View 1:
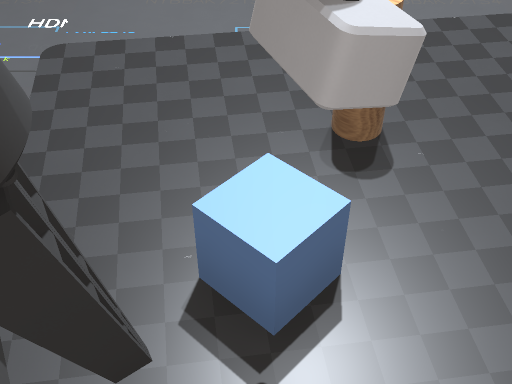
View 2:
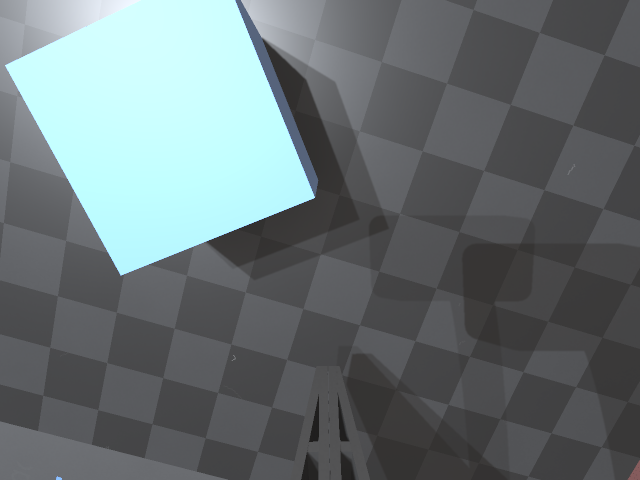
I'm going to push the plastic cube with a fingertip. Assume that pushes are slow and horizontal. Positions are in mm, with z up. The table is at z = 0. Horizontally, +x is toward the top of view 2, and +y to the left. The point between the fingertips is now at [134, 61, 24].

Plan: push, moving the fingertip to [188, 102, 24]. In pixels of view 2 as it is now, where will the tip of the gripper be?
[181, 211]

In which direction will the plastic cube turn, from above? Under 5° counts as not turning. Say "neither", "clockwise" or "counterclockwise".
clockwise
